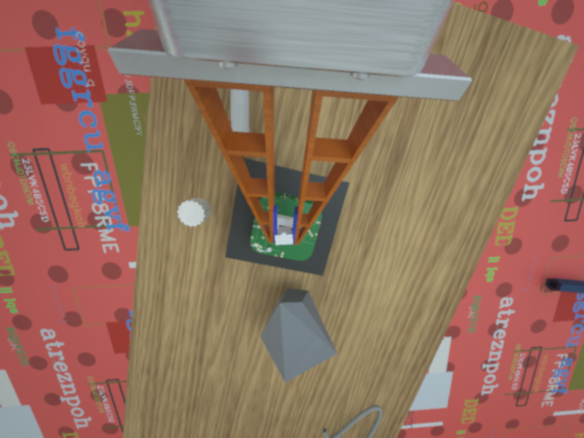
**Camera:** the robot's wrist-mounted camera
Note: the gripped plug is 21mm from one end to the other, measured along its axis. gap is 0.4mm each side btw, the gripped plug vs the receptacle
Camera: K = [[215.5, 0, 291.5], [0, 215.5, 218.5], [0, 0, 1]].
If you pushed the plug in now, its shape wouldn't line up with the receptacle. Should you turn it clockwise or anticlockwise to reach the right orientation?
Turn it clockwise.
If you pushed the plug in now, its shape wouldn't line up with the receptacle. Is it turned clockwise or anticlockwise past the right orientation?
It's turned anticlockwise past it.
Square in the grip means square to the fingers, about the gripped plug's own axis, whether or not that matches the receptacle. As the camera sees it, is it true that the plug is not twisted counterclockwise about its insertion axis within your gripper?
No
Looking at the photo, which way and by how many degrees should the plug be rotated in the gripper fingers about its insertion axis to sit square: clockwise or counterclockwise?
clockwise, 7°
